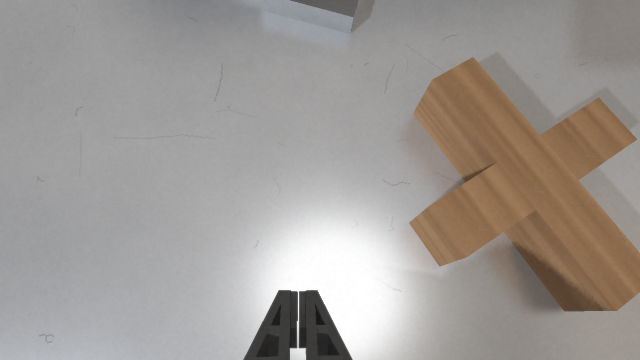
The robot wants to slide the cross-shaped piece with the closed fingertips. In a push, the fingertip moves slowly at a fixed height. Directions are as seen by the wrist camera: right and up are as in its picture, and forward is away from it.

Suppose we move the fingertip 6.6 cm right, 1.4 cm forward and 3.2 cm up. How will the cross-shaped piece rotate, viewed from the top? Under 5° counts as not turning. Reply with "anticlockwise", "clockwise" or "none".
none

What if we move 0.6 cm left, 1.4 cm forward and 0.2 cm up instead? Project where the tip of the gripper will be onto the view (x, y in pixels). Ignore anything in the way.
(283, 283)
